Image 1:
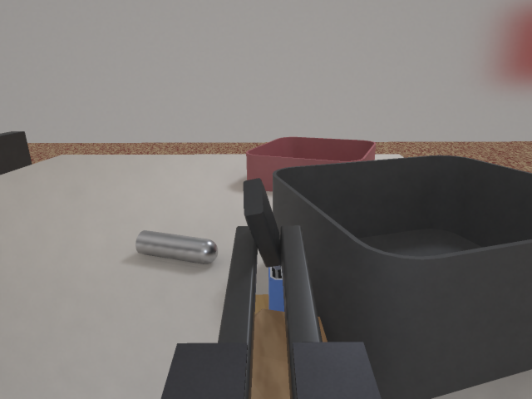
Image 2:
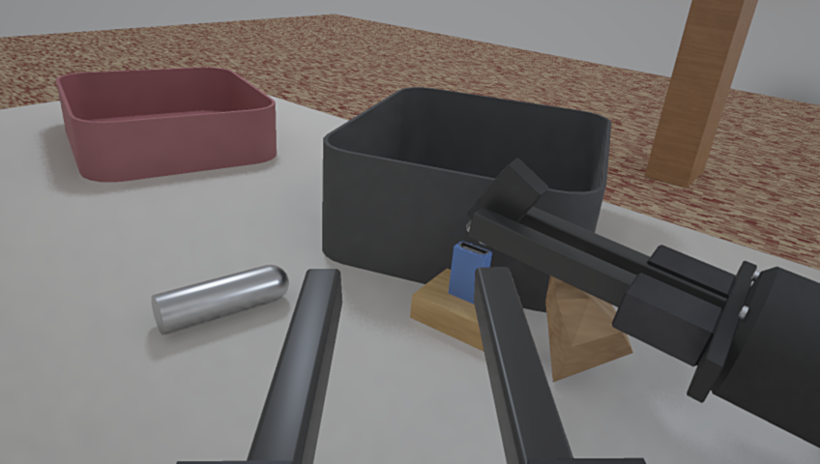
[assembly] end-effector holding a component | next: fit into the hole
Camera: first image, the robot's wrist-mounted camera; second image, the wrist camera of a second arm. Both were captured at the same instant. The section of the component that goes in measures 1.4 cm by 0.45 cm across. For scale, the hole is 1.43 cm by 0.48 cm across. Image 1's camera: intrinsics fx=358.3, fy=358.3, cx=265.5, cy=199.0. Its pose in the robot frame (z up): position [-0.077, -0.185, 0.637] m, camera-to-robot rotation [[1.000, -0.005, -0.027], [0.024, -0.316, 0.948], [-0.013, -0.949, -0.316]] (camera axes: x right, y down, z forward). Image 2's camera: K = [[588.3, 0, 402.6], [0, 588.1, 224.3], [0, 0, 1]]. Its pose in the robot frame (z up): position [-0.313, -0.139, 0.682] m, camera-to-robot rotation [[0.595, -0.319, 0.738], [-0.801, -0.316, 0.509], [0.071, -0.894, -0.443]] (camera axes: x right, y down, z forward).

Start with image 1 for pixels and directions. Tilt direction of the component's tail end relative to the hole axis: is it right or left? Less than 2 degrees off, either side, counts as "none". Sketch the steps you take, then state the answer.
Lower end at (276, 258)
50 mm back along its center line: (252, 196)
If it were straight, that would be at (275, 162)
The difference has a component of 21.3 px left
At about 2.28 px/mm, that's 21.3 / 2.28 = 9.3 mm
Its tail end leans asin(9.3 / 50) = 11° that way, so its lower end points right
Answer: Left
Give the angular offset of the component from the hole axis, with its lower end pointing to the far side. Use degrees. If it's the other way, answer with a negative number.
32
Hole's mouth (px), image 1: (276, 271)
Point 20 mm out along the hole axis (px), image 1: (276, 236)
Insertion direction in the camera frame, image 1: [0.01, 0.95, 0.32]
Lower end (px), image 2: (476, 234)
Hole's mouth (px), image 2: (473, 248)
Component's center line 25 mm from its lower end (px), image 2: (500, 207)
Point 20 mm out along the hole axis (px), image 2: (478, 213)
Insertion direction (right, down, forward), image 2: [-0.07, 0.89, 0.44]
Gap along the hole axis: 8.3 mm
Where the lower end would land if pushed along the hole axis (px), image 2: (474, 249)
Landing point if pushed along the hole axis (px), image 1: (276, 272)
